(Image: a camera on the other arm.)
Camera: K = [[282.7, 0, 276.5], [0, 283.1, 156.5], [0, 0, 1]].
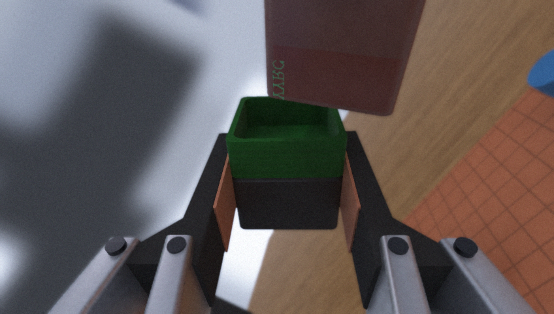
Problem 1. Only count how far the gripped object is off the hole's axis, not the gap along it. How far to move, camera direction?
12.2 mm away from the camera.

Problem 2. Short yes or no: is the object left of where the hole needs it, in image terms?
No

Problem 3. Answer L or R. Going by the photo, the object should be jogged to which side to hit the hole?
L

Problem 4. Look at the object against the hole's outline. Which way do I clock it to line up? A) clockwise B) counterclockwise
B

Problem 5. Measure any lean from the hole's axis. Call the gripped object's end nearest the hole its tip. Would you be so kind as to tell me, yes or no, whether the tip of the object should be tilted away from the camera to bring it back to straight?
No

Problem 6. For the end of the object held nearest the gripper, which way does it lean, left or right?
right
